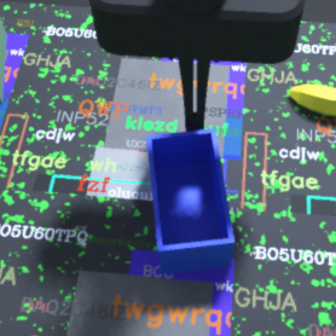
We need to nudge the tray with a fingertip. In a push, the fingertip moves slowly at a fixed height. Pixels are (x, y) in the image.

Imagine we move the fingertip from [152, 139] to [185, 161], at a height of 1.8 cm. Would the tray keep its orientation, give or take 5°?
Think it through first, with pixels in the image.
In the image, it goes mostly right.
The center of mass is at [188, 203].
The push's line passes above the center of mass.
Pushing right, above the center of mass, turns it clockwise.
Answer: No
